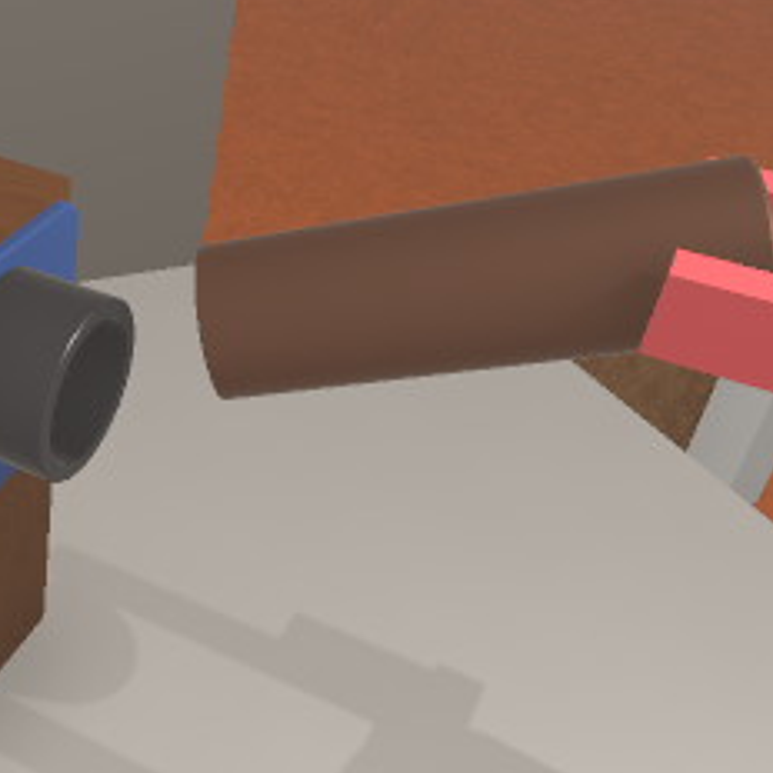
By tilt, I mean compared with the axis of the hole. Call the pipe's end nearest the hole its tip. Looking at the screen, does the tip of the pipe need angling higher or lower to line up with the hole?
Higher
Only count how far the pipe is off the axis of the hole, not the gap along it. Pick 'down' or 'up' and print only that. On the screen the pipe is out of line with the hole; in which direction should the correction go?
down
